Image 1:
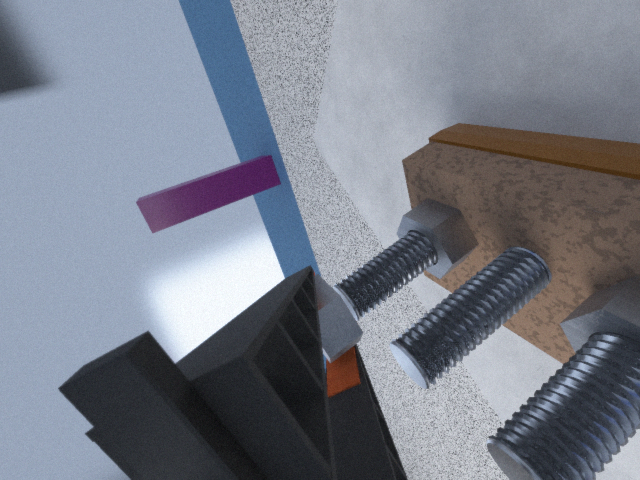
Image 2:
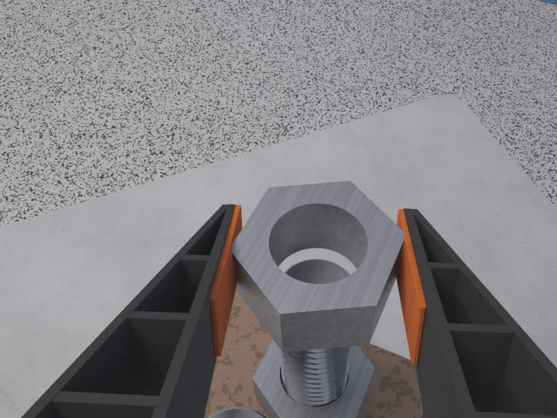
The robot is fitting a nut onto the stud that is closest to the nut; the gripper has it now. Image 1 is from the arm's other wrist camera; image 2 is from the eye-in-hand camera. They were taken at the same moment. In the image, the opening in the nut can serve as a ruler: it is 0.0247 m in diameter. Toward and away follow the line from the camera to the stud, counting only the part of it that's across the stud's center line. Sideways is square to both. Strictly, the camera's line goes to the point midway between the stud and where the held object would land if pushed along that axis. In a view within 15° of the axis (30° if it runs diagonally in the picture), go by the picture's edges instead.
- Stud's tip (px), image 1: (344, 303)
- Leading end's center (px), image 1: (339, 307)
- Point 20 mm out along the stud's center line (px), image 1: (314, 325)
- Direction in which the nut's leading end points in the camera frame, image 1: [0.81, -0.54, 0.23]
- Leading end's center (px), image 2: (317, 284)
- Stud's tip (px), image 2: (316, 291)
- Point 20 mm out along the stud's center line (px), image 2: (318, 250)
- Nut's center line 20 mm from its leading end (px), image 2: (318, 242)
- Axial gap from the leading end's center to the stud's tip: 4 mm
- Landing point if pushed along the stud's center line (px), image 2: (316, 291)
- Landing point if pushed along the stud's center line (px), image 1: (344, 303)
